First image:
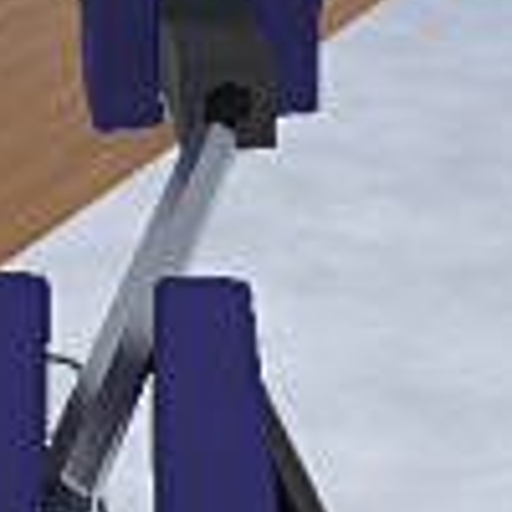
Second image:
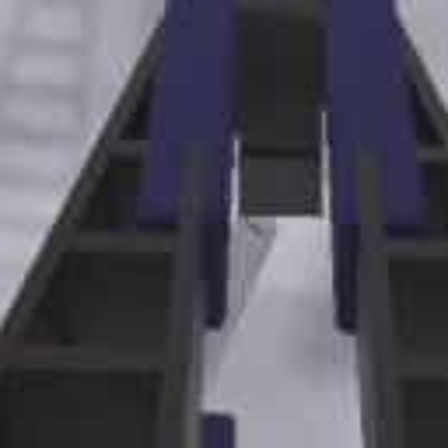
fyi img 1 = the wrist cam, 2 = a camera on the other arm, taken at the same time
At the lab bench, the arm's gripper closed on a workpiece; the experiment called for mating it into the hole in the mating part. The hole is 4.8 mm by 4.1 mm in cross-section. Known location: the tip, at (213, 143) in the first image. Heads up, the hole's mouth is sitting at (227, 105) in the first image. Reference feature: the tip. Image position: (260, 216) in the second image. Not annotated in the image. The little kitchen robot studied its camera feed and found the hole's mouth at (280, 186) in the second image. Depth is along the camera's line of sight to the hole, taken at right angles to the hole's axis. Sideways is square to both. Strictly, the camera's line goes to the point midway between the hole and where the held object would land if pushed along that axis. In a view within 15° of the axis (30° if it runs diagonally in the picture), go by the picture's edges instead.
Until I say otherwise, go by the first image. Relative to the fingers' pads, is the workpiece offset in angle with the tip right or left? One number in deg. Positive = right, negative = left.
14

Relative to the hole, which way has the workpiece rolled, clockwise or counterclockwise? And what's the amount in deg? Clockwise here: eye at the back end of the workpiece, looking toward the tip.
7 degrees clockwise

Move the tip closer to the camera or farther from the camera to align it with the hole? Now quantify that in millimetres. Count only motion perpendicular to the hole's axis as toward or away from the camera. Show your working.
The first image: tip at (213, 143), hole at (227, 105)
The second image: tip at (260, 216), hole at (280, 186)
Let g be the gap along the axis, d the offset away from the first image's camera, and s the offset to the right in the first image
s ≈ -2.3 mm
In the first image it looks 2.5 mm out along the axis: 0.46 g + 0.89 d + 0.01 s = 2.5
In the second image it looks 2.8 mm out along the axis: 0.8 g - 0.57 d + 0.18 s = 2.8
Solving: g = 4.4 mm, d = 0.6 mm
=> 0.6 mm closer

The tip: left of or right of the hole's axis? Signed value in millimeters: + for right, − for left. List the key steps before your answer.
Tip at (213, 143), hole at (227, 105)
Gap along the axis ≈ 4.5 mm
Pushed straight in, it lands at (205, 120)
Its miss has a component of 26.5 px left
Scale that way ≈ 11.42 px/mm
Offset = 26.5 / 11.42 = 2.3 mm
=> -2.3

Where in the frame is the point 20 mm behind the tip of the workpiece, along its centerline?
(162, 263)

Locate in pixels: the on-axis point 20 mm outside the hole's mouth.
(272, 217)

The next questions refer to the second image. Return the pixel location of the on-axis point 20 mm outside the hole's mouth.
(280, 355)

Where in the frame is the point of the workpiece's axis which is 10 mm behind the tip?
(226, 294)

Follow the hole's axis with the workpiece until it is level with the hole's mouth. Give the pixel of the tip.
(260, 178)

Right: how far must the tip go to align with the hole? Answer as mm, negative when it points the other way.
2.0
